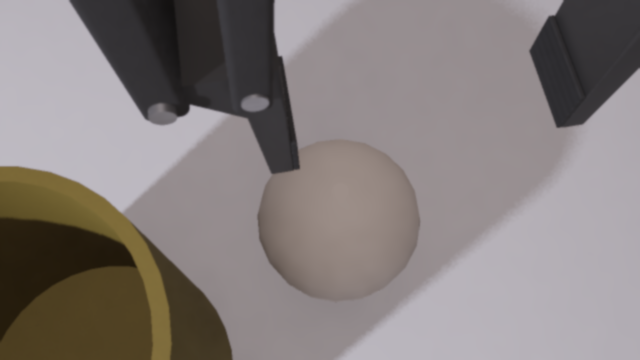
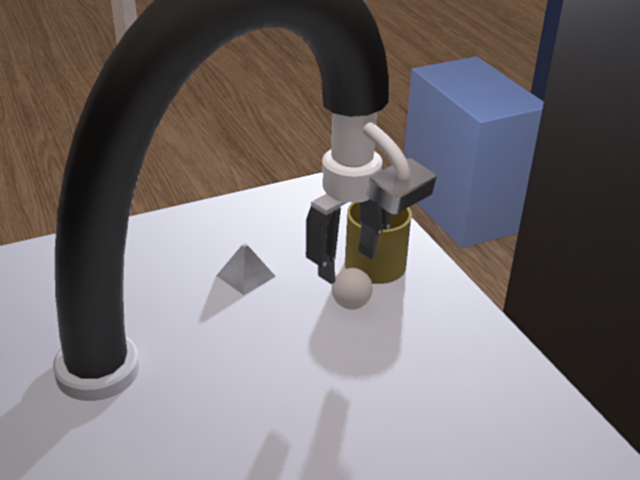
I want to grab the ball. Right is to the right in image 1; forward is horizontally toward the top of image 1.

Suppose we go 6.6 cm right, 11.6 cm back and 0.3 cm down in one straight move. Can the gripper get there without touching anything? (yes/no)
yes
